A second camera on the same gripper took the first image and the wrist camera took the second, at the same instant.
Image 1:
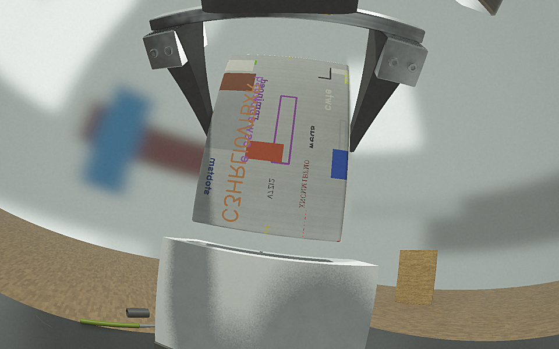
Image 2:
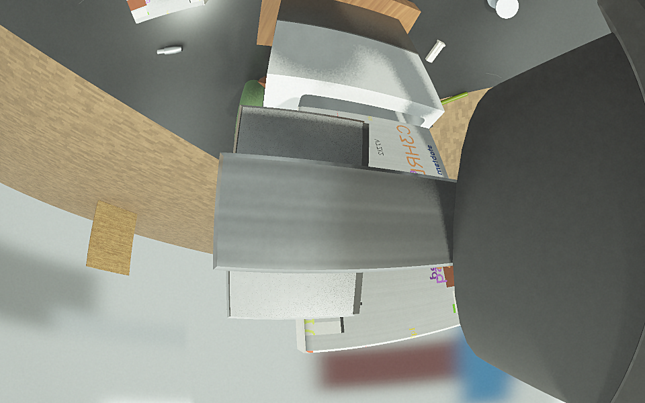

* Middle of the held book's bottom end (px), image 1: (265, 232)
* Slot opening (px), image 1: (258, 253)
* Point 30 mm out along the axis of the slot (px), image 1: (265, 198)
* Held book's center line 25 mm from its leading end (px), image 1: (271, 185)
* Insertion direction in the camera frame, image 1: [-0.12, 0.95, -0.30]
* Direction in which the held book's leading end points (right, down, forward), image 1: [-0.13, 0.97, -0.18]
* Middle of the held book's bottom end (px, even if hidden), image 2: (365, 127)
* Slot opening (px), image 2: (364, 116)
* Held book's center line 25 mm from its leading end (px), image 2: (374, 163)
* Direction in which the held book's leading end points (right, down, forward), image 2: [-0.06, -0.87, 0.48]
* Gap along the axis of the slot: 11.6 mm
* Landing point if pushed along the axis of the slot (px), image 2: (362, 111)
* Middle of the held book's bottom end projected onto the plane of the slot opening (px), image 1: (262, 254)
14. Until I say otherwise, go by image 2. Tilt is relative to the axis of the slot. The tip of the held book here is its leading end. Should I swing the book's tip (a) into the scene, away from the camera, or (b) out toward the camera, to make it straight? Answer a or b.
b
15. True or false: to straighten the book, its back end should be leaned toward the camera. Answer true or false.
false
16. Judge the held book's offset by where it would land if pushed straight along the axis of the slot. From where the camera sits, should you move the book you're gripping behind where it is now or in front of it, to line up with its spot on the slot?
Behind
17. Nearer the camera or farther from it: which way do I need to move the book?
Farther from it.
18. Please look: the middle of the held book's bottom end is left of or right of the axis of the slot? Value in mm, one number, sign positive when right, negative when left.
-0.7
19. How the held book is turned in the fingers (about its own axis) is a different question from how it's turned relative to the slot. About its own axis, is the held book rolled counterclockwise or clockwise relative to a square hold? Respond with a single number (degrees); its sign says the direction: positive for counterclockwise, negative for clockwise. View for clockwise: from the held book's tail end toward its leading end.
2
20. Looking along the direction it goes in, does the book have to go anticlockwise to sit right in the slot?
No
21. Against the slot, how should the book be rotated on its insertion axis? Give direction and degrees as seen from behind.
Clockwise 2°
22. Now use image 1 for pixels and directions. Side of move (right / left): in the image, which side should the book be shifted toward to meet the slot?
Left
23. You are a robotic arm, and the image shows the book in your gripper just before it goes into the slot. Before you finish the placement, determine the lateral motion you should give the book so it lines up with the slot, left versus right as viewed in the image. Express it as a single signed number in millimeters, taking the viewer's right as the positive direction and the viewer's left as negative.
-2.2 mm
